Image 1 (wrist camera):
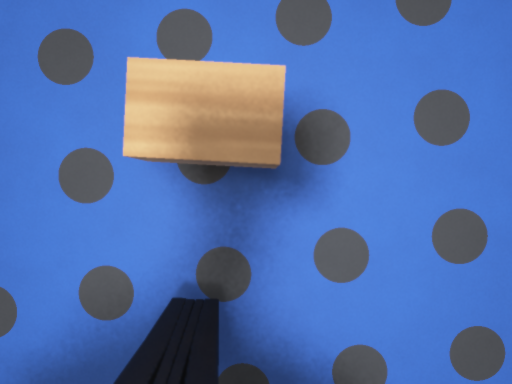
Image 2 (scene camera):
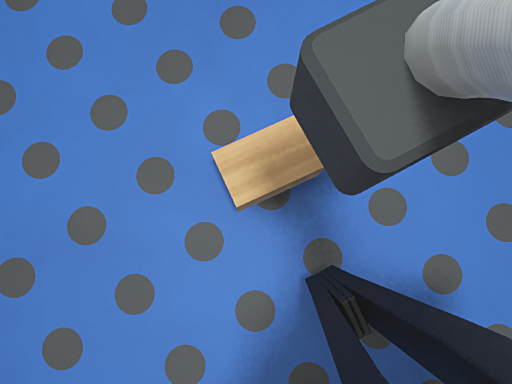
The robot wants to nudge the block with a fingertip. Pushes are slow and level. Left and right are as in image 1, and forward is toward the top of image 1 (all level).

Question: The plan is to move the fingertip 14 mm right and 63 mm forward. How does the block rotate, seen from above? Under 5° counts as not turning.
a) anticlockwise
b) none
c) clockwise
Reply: a

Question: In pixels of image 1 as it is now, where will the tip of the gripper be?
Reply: (243, 104)

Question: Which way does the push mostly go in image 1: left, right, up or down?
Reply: up

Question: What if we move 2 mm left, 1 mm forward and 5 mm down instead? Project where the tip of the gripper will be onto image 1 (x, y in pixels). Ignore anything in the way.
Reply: (191, 310)

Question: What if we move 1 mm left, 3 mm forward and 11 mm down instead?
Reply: (198, 295)
